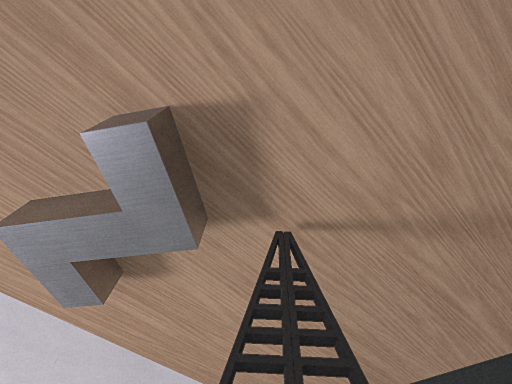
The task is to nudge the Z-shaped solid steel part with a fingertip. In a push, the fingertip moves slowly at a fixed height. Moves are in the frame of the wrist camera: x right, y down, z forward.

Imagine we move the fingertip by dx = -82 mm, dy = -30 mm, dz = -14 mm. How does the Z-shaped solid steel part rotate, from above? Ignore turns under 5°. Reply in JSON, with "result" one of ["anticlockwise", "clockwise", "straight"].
{"result": "anticlockwise"}

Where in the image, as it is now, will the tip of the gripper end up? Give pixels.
(112, 177)

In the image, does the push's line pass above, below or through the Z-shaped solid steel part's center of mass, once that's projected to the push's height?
Above it

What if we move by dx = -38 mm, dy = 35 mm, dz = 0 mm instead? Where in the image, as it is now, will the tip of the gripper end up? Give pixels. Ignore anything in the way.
(211, 302)

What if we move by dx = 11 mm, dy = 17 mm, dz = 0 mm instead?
(303, 267)

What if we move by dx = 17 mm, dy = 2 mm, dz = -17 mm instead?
(324, 244)
